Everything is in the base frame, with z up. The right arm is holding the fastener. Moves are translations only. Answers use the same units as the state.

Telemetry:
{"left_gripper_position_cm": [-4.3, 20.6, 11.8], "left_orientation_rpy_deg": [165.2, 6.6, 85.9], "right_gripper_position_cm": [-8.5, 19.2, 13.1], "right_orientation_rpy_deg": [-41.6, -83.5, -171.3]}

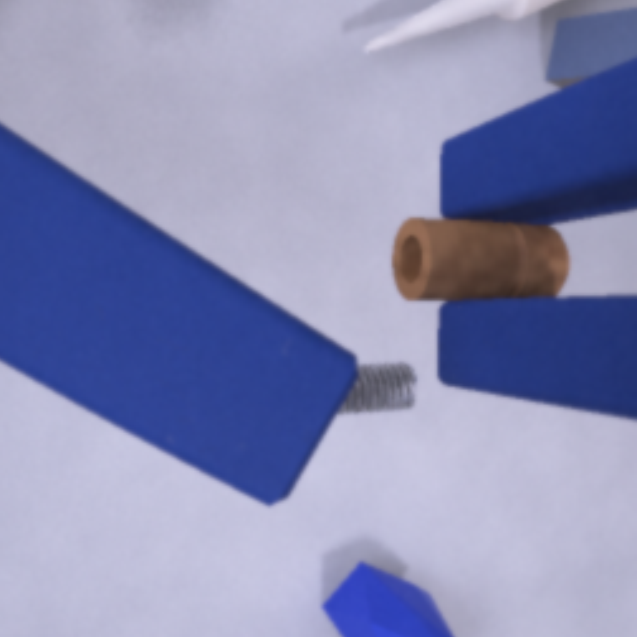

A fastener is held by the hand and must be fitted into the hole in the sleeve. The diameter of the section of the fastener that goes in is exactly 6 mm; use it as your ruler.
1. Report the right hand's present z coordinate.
13.1
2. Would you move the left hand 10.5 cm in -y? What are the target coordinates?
[-4.3, 10.1, 11.8]
